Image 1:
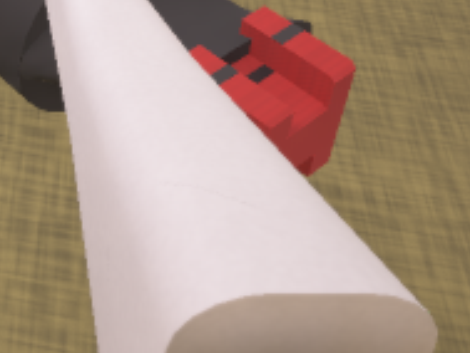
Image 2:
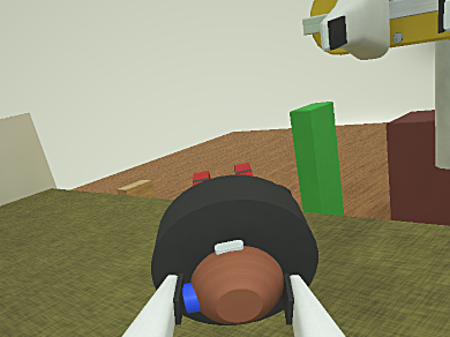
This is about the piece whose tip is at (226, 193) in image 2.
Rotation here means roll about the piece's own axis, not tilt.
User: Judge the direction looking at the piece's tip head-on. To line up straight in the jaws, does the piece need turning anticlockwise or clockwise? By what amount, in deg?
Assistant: Anticlockwise, 11°
